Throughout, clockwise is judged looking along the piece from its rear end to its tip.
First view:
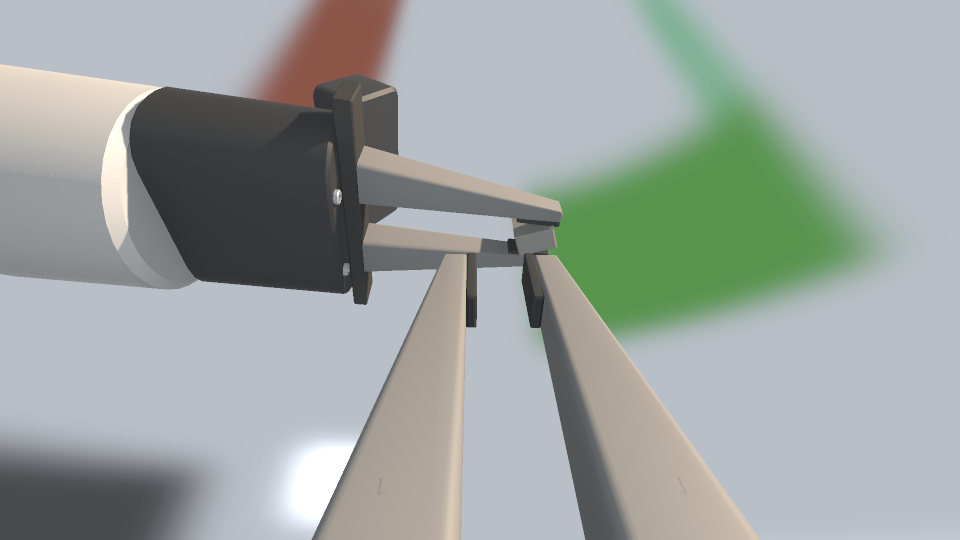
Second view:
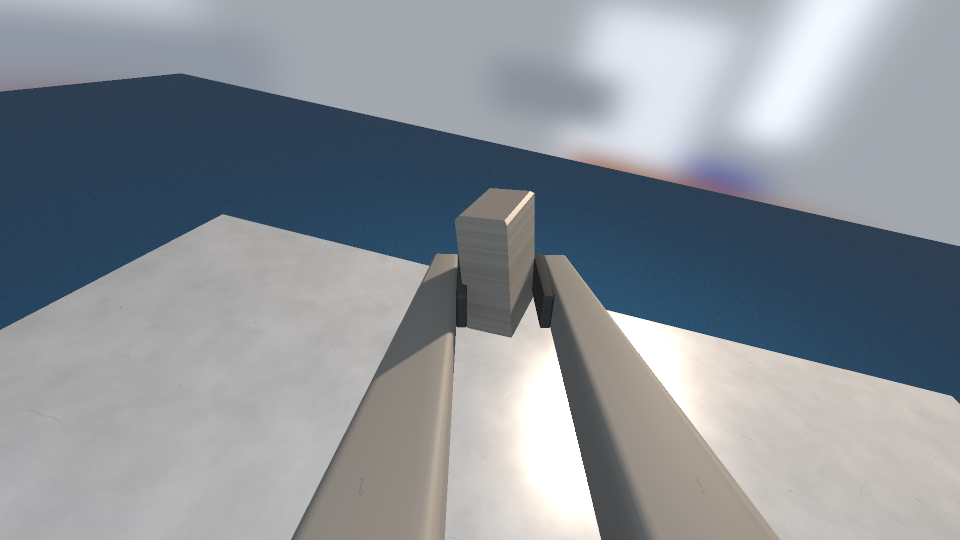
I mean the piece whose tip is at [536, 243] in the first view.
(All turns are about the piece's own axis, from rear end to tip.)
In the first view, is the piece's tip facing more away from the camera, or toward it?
toward

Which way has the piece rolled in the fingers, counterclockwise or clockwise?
clockwise

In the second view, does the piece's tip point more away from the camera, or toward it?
away
